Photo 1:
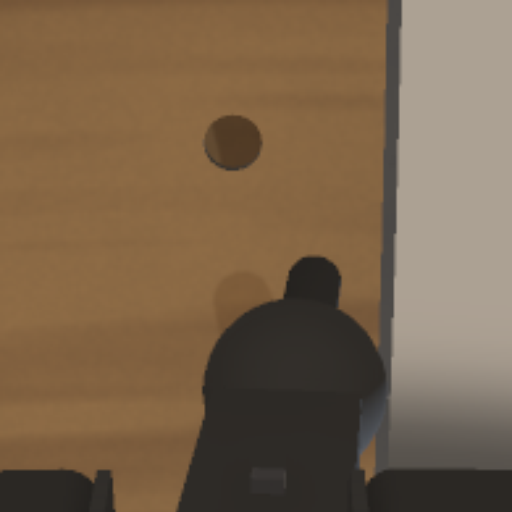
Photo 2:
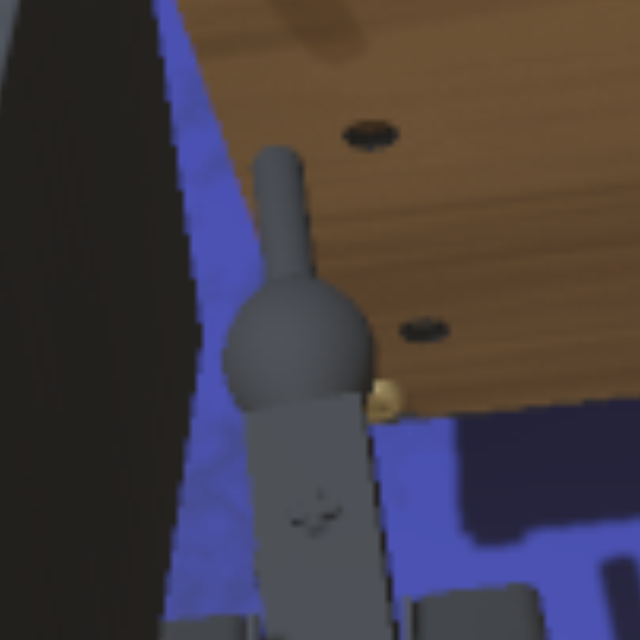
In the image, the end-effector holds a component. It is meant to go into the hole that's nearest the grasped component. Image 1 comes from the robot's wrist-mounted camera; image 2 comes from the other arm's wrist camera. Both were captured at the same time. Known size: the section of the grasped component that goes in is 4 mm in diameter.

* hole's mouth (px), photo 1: [232, 142]
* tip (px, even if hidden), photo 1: [315, 276]
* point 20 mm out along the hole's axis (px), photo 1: [225, 181]
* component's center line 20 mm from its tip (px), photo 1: [295, 389]
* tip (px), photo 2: [276, 158]
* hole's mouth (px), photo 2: [370, 135]
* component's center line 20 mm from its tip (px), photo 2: [300, 359]
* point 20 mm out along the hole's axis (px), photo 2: [379, 349]
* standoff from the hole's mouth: 7 mm
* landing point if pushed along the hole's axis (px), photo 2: [274, 79]
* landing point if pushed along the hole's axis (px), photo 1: [312, 256]
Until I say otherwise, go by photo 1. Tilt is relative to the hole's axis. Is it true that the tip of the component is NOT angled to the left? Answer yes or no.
yes
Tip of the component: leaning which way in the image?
Right
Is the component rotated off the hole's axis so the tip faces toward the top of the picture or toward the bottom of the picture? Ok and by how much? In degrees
8° up
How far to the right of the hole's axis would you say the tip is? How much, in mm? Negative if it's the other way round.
6
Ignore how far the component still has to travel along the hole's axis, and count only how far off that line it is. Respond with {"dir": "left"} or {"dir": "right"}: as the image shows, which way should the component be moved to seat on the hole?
{"dir": "left"}
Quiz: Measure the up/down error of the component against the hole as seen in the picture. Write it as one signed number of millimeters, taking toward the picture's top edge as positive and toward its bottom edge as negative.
-9 mm
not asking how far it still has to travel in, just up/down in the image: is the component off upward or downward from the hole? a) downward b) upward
a
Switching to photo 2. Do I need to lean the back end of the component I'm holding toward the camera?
No.
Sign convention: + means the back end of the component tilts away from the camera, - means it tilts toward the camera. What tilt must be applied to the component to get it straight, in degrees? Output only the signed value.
+9
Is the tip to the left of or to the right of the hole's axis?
left
